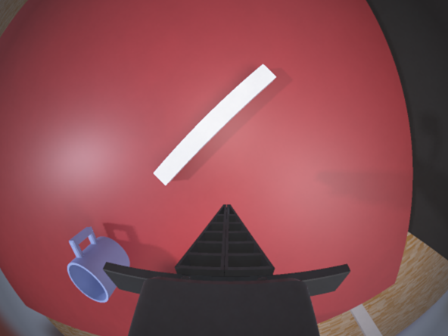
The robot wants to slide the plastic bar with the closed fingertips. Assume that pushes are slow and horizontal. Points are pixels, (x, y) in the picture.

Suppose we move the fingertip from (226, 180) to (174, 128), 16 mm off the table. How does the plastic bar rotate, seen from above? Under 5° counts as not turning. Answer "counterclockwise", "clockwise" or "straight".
clockwise
